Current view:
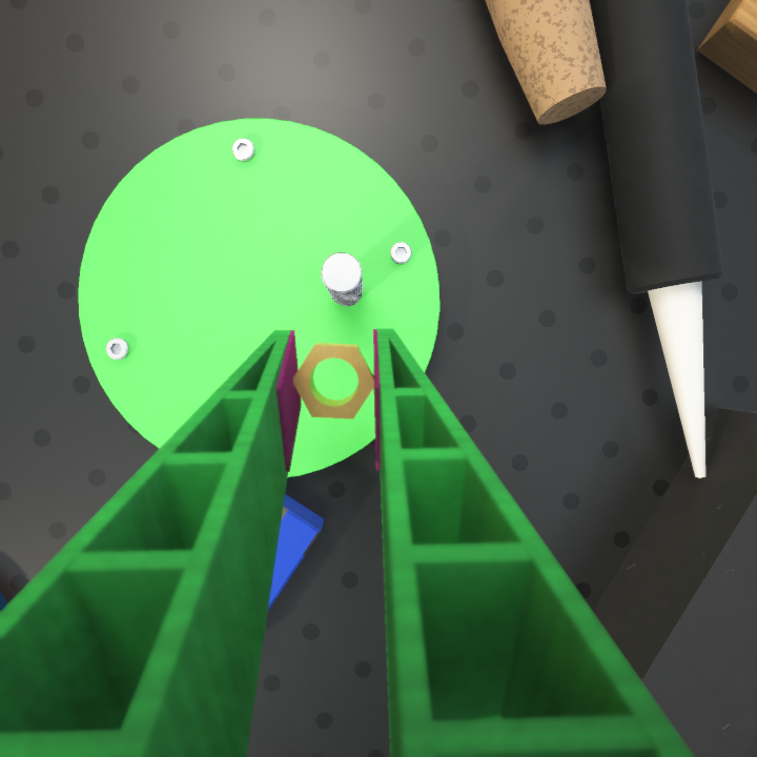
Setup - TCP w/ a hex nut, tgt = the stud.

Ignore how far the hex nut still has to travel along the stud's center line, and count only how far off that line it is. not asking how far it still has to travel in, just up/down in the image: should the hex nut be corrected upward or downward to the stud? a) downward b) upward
b
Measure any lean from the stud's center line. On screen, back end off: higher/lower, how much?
Lower, 5°
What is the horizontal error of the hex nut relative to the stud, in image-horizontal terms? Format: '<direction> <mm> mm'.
left 1 mm
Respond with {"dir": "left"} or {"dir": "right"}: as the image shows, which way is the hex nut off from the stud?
{"dir": "left"}
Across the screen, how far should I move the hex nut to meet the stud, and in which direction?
1 mm to the right
